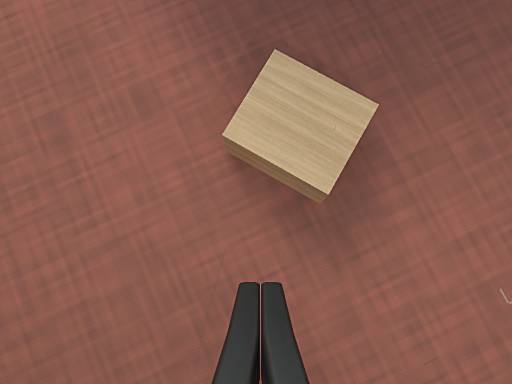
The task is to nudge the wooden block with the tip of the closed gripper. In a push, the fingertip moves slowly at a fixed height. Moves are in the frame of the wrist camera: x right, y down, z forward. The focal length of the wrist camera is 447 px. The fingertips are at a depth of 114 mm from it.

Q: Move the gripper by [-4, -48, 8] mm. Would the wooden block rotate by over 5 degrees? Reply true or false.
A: true

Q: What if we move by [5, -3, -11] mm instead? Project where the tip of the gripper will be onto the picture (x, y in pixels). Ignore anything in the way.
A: [281, 309]
